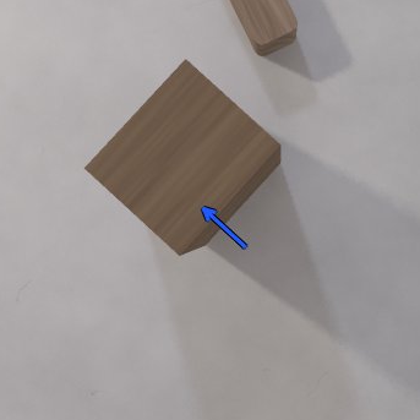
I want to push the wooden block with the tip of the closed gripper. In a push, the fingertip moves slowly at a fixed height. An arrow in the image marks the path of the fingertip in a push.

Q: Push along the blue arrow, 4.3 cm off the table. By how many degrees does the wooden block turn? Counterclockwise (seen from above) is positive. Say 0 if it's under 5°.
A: -6
